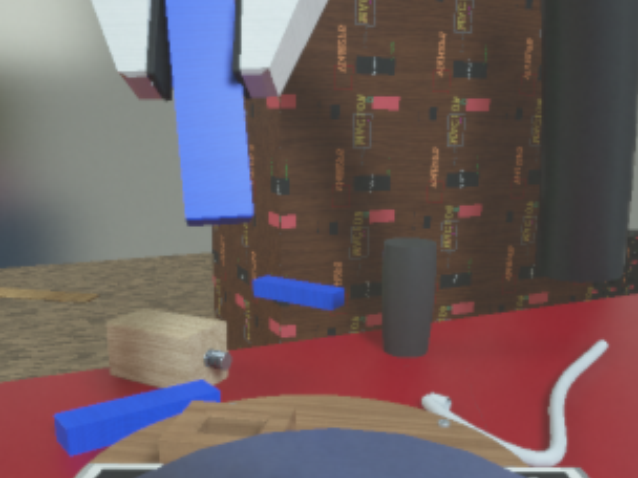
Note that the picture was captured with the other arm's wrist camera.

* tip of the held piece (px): (219, 221)
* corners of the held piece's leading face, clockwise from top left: (187, 220), (251, 216), (248, 223), (188, 226)
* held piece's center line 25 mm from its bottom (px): (211, 133)
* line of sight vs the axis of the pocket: 65°
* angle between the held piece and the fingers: 12°
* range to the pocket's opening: 22.7 cm
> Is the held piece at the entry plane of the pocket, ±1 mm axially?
no
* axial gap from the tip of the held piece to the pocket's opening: 64.4 mm
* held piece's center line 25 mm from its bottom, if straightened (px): (216, 129)
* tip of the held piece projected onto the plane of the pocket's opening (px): (226, 430)
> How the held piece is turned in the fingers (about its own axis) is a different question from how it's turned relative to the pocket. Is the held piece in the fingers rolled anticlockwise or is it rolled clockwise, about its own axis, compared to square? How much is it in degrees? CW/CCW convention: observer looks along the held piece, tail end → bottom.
16° anticlockwise
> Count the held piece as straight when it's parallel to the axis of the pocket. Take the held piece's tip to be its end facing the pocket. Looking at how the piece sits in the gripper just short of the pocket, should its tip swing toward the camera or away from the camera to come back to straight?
Its tip should swing 18° away from the camera.
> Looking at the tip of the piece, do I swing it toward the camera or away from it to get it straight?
Away
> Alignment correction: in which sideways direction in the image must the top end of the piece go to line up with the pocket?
Right
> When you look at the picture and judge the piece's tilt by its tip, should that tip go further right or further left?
The tip should go further left.
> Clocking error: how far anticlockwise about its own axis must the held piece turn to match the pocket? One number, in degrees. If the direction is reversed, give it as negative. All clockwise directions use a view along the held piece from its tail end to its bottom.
-20
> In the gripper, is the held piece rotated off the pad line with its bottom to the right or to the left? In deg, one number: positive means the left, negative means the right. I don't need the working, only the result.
-5
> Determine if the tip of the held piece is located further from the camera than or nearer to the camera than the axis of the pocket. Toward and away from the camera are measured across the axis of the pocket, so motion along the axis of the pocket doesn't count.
nearer
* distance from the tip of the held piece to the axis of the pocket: 4.9 mm
